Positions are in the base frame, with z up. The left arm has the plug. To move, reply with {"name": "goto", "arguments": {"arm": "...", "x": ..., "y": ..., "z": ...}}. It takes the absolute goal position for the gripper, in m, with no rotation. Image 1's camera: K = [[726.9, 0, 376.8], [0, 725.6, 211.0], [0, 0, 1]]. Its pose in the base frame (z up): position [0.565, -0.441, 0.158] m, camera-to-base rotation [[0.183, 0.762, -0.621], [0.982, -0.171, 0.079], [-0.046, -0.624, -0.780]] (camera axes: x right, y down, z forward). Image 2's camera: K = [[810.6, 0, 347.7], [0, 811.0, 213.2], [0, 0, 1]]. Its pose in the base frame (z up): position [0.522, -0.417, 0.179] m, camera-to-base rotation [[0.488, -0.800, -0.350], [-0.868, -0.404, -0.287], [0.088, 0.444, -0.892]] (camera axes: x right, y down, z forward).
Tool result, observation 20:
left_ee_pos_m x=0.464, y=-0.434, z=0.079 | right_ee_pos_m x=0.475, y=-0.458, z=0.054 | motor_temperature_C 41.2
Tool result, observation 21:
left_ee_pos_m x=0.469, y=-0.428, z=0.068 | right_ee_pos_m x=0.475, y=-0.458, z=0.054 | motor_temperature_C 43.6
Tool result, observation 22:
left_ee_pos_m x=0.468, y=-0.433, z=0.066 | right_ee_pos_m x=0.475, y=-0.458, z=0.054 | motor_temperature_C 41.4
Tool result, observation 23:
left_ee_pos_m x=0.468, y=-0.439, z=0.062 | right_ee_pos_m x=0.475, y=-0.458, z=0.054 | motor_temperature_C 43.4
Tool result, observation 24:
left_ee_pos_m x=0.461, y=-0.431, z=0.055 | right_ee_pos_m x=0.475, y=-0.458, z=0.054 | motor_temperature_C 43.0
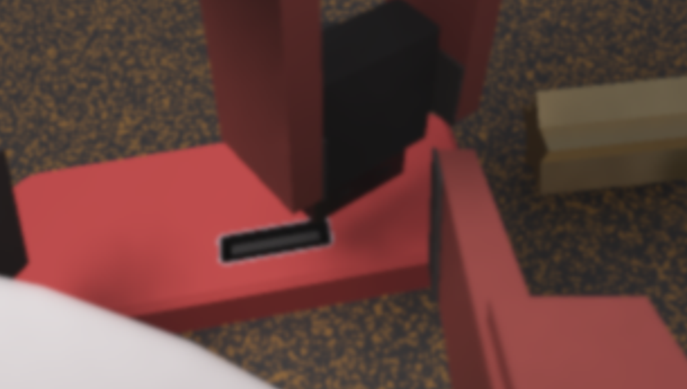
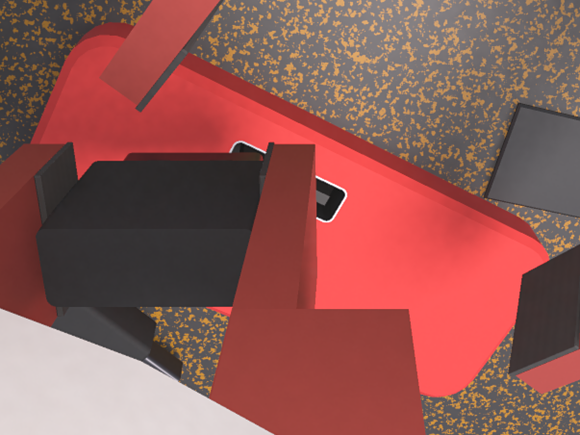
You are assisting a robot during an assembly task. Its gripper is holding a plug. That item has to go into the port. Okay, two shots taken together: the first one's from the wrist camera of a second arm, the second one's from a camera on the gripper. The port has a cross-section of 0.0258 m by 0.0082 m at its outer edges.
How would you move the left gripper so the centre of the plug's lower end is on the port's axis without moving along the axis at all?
{"name": "goto", "arguments": {"arm": "left", "x": 0.461, "y": -0.450, "z": 0.055}}
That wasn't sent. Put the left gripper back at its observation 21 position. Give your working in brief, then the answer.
Now at x=0.461, y=-0.431, z=0.055
Move by x=0.008, y=0.003, z=0.013
x: 0.461 + 0.008 = 0.469
y: -0.431 + 0.003 = -0.428
z: 0.055 + 0.013 = 0.068
=> {"name": "goto", "arguments": {"arm": "left", "x": 0.469, "y": -0.428, "z": 0.068}}
